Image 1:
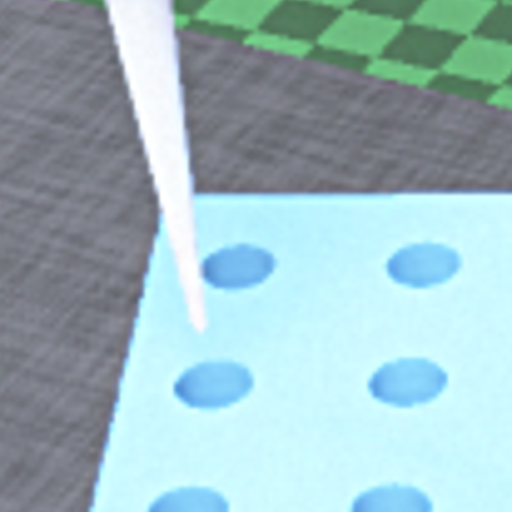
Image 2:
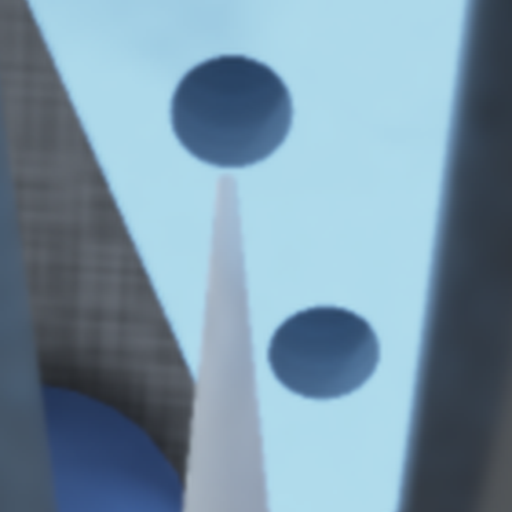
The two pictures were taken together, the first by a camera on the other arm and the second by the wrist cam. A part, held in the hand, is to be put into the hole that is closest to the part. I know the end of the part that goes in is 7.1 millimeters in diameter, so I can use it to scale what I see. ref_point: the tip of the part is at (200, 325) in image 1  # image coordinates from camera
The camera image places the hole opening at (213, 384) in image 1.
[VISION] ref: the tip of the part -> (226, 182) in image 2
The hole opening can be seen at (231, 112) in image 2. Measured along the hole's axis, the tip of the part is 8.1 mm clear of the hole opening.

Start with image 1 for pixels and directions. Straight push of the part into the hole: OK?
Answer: Yes. It's lined up and straight, so slide it straight in.
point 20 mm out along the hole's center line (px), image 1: (186, 236)
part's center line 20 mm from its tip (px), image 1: (171, 173)
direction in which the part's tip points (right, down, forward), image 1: [0.01, 0.71, 0.70]
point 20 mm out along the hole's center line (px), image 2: (231, 294)
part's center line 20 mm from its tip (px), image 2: (226, 374)
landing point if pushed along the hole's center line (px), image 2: (226, 112)
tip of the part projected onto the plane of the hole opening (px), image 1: (211, 383)
